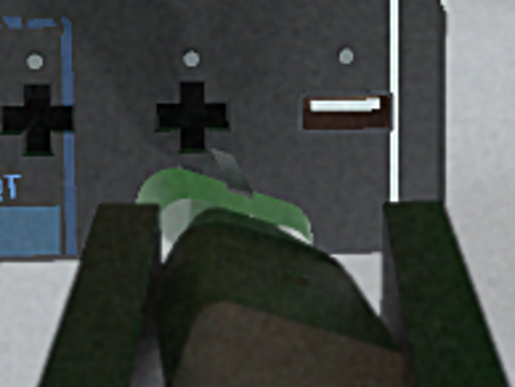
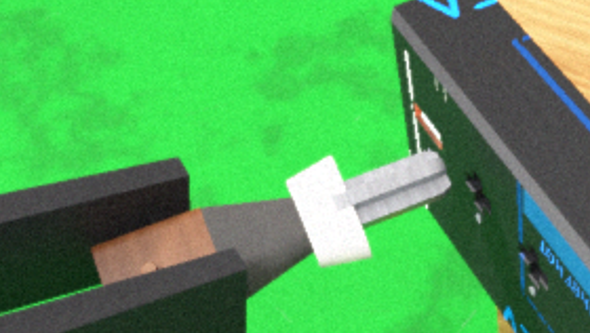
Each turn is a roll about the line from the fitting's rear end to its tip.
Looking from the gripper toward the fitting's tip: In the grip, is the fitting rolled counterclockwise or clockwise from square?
clockwise

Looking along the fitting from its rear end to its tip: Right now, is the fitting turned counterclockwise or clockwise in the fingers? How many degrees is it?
clockwise, 20 degrees
